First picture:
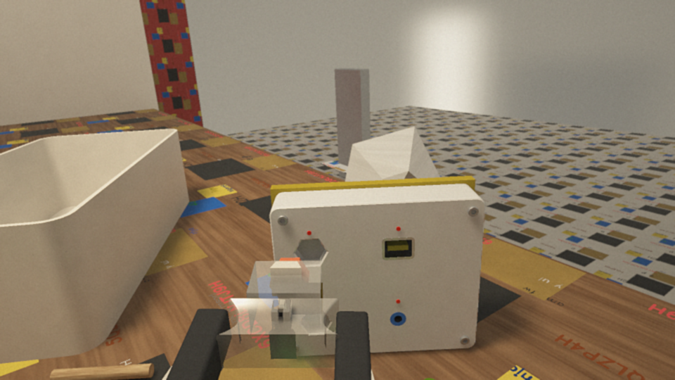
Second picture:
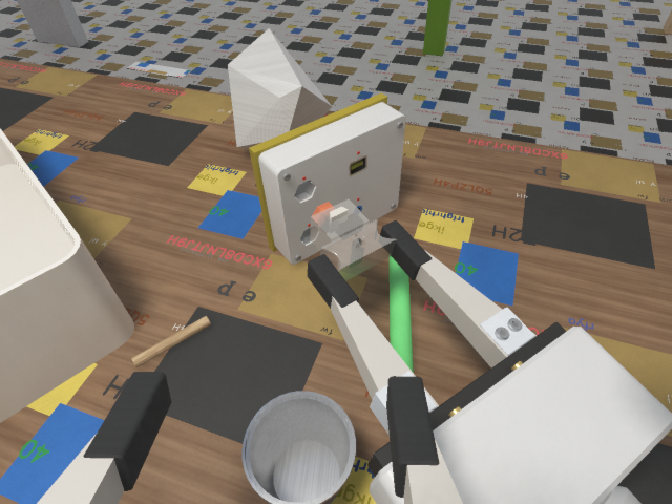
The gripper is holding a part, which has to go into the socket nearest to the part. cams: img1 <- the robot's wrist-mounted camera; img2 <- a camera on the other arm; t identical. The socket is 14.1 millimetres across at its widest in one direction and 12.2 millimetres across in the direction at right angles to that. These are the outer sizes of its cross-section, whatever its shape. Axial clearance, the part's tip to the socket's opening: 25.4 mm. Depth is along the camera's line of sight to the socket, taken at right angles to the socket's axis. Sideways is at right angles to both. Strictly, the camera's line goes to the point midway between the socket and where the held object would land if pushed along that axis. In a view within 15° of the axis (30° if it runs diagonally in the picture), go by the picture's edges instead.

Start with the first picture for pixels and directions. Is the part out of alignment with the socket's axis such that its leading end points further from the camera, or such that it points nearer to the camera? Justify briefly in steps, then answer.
Leading end at (291, 270)
30 mm back along its center line: (282, 328)
If it were straight, that would be at (282, 320)
The difference has a component of 9.3 px further from the camera
At about 2.75 px/mm, that's 9.3 / 2.75 = 3.4 mm
Its back end leans asin(3.4 / 30) = 7° that way, so its leading end points nearer to the camera
So: Nearer

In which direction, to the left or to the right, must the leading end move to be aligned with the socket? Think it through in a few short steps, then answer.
Leading end at (291, 270), socket at (310, 252)
Gap along the axis ≈ 25.4 mm
Pushed straight in, it lands at (296, 240)
Its miss has a component of 15.9 px to the left
Scale that way ≈ 2.32 px/mm
Offset = 15.9 / 2.32 = 6.9 mm
So: Right

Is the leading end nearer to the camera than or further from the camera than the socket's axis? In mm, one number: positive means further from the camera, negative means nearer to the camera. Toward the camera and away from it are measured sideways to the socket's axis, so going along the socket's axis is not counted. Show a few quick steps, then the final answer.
The first picture: leading end at (291, 270), socket at (310, 252)
The second picture: leading end at (322, 211), socket at (305, 191)
Let g be the gap along the axis, d the offset away from the first picture's camera, and s the offset to the right in the first picture
s ≈ -6.8 mm
In the first picture it looks 7.0 mm out along the axis: 0.46 g + 0.89 d + 0.04 s = 7.0
In the second picture it looks 13.4 mm out along the axis: 0.74 g + 0.5 d + 0.44 s = 13.4
Solving: g = 25.6 mm, d = -5.0 mm
So: -5.0
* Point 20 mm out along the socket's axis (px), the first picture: (308, 276)
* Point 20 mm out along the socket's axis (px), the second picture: (325, 210)
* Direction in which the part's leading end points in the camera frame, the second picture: [-0.58, -0.66, 0.48]
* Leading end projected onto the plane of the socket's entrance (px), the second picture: (295, 187)
